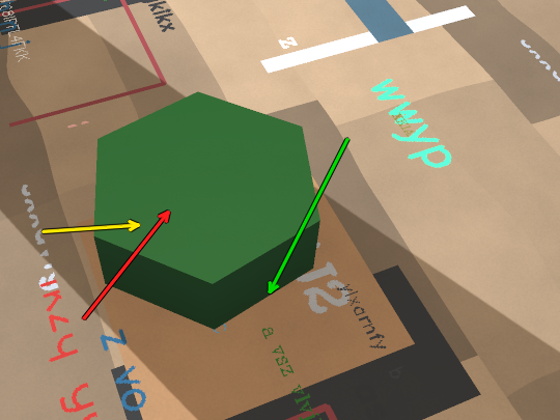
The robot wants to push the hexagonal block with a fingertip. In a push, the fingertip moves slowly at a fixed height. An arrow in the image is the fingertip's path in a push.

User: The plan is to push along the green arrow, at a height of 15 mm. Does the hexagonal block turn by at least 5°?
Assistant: Yes.
